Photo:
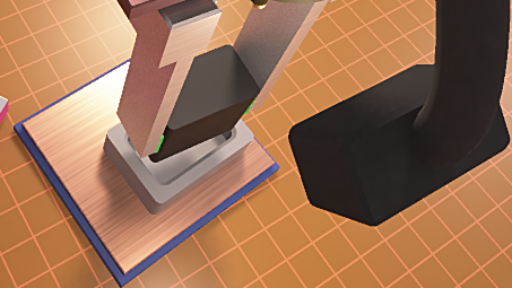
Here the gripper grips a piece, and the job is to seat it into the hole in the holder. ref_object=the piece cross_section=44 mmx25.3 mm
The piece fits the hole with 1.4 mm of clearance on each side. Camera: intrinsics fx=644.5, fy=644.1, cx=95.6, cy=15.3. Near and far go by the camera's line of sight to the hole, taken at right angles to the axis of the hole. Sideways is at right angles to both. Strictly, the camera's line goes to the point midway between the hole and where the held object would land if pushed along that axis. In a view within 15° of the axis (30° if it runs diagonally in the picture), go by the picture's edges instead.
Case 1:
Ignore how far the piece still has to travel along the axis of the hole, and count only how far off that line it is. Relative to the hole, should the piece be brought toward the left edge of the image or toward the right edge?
It should be brought toward the right edge.
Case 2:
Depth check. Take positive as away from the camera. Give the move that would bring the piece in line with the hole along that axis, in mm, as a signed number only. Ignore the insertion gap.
+2
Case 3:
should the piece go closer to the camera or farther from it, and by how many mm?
farther from the camera, 2 mm
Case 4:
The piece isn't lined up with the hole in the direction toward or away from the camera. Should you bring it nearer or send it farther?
Farther
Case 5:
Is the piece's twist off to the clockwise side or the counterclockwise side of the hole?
clockwise
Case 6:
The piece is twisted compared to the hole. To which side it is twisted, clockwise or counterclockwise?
Clockwise
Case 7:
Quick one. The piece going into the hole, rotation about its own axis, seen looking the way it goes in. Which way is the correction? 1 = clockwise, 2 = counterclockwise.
2
